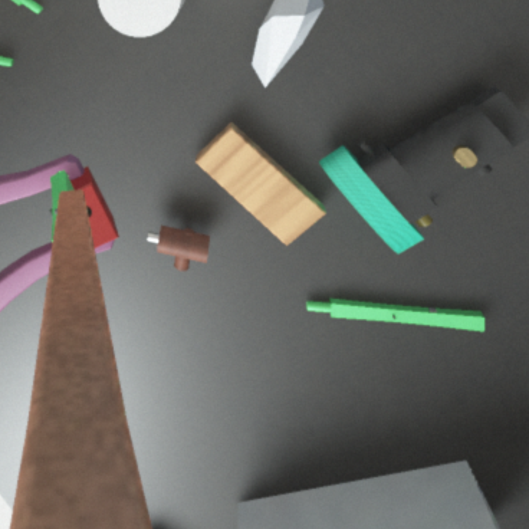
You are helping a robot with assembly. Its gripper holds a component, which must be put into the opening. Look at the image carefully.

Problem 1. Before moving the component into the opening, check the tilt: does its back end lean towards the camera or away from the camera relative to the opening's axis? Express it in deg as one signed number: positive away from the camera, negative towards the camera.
-9
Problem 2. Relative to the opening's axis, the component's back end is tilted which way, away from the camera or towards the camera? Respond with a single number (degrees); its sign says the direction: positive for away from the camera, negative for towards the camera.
-9
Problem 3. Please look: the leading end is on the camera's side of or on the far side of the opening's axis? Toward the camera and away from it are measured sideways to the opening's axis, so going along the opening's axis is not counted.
Camera's side
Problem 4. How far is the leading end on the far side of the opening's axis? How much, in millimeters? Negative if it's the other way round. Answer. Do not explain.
-14
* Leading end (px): [61, 177]
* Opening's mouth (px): [85, 212]
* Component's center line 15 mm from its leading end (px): [62, 188]
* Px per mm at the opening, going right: 3.4
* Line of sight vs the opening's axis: 22 degrees
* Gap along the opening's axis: 8 mm
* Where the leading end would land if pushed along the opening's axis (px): [60, 168]
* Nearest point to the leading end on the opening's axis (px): [87, 223]
